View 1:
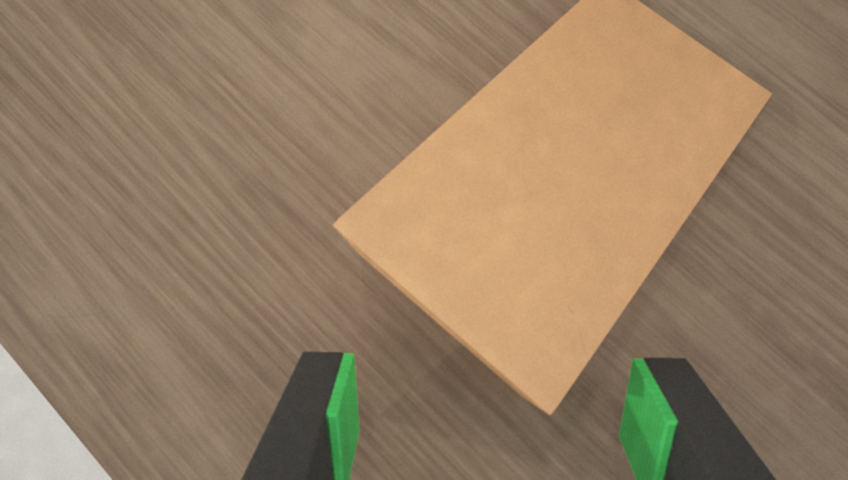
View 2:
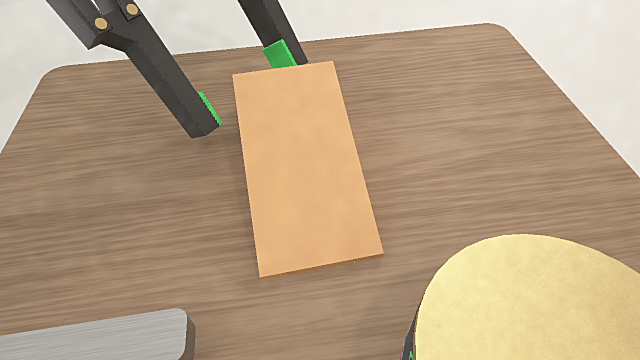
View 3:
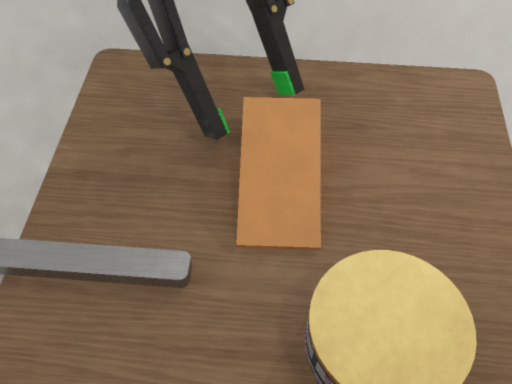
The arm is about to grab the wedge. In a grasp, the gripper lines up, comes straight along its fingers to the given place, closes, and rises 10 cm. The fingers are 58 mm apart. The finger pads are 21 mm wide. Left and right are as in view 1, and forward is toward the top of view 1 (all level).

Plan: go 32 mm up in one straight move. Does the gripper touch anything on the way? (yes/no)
no
